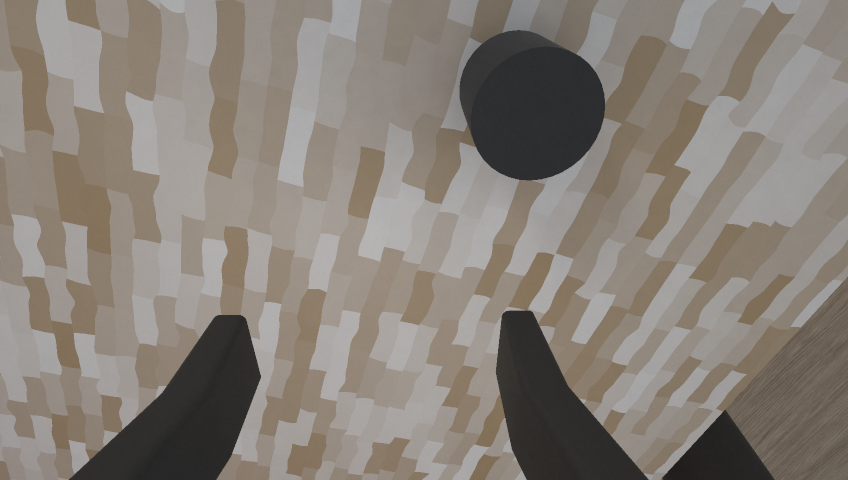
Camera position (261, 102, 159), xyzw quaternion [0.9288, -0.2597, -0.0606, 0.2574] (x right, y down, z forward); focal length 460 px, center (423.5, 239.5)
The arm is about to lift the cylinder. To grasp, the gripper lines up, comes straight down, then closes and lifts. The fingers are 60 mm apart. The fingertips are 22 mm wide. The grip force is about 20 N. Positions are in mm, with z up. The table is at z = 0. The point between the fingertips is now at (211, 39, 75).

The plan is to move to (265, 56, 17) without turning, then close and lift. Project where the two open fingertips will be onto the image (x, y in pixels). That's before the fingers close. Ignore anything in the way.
(406, 110) and (600, 109)

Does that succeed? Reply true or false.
true
